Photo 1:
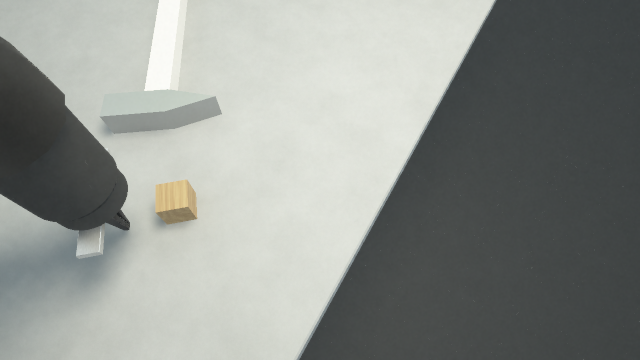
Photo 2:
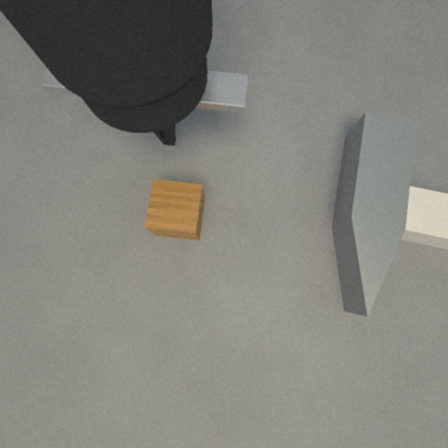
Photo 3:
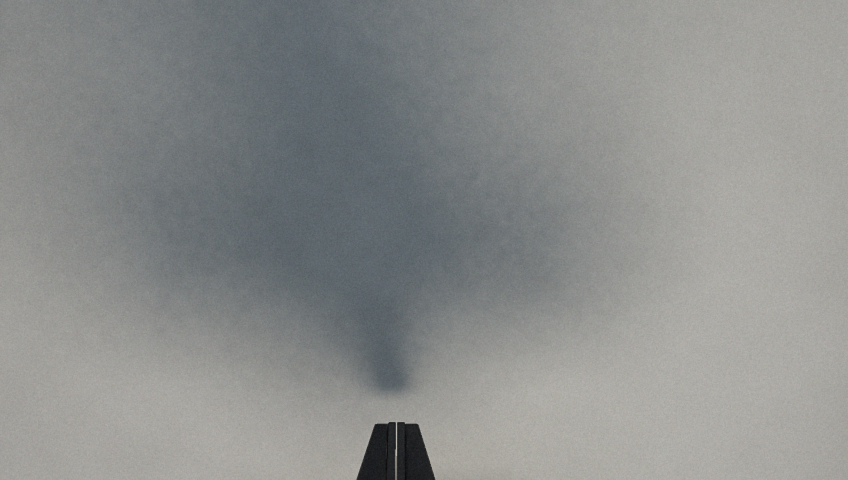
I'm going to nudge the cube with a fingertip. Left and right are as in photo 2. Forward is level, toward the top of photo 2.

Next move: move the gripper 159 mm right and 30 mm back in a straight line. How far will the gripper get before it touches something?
About 116 mm
